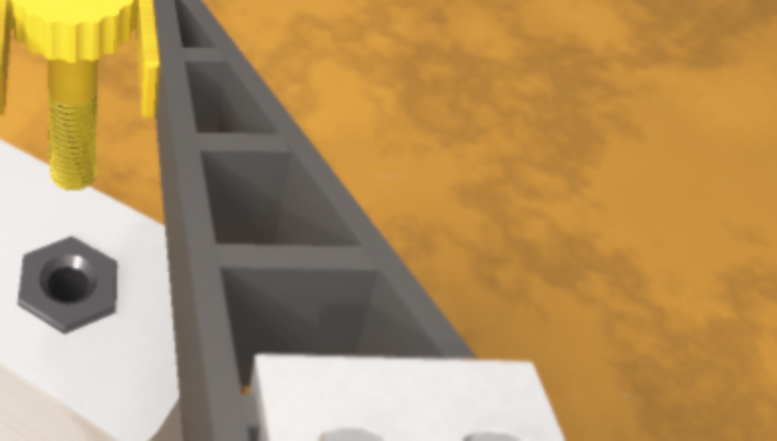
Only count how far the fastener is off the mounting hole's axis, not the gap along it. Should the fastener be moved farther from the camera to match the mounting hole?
Yes
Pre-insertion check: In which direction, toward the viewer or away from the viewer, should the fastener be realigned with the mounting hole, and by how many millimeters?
Away from the viewer, 12.4 mm
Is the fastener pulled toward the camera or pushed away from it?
pulled
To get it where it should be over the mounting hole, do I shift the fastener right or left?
left
